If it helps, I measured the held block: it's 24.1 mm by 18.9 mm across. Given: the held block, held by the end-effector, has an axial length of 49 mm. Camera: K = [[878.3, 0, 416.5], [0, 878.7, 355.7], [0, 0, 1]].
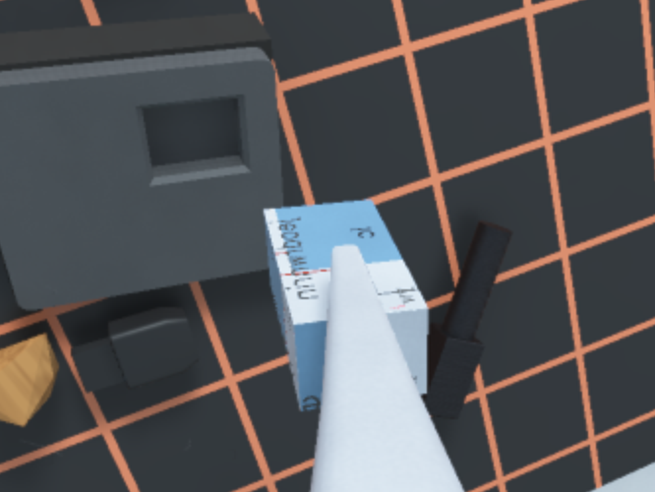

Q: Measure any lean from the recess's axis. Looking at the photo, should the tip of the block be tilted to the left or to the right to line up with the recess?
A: To the left.
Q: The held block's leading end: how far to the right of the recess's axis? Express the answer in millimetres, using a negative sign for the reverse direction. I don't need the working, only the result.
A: +16.3
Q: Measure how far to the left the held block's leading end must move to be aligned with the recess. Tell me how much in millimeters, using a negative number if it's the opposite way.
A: +16.3
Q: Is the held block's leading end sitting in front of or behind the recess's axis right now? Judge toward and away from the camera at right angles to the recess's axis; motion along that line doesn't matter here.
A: behind
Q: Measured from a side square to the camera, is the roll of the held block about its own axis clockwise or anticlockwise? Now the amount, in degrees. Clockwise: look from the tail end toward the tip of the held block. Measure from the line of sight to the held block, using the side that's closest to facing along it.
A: 15° clockwise
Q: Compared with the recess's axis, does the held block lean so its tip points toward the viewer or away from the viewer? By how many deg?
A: 9° away
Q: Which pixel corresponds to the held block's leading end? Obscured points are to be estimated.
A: [320, 243]
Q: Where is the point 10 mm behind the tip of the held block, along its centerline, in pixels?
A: [327, 263]
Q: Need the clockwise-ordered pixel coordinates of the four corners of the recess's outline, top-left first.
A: [142, 111], [238, 100], [245, 167], [154, 180]
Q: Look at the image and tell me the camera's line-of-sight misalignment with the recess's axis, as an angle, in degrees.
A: 27
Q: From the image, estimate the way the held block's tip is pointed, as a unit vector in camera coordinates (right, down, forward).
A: [-0.25, -0.54, 0.81]
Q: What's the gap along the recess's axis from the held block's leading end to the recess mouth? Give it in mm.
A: 60.2 mm
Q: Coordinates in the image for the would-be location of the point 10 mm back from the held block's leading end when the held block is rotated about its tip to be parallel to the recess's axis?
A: [333, 266]
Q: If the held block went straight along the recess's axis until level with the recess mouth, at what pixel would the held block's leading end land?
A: [257, 130]
